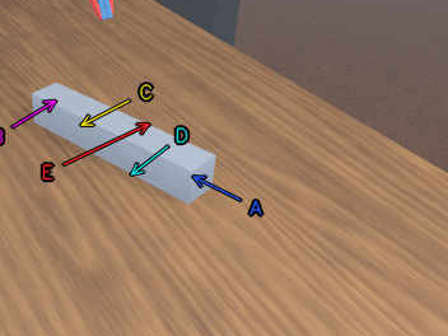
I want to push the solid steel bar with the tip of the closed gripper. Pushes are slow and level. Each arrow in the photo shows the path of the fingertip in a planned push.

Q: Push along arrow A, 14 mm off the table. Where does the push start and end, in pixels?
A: From (240, 199) to (193, 177)

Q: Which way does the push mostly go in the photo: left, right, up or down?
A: left

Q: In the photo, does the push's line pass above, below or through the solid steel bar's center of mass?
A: Through it

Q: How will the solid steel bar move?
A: It slides along with almost no turn.
